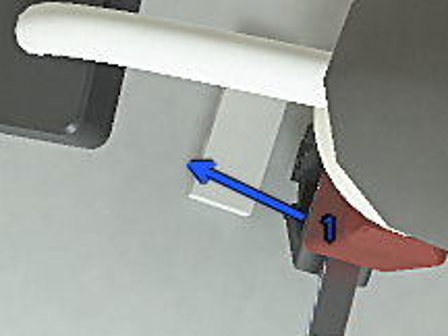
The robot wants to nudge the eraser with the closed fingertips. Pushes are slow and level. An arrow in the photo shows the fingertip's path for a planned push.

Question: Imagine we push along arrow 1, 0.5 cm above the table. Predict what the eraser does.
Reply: It slides, and turns clockwise by about 55° (seen from above).
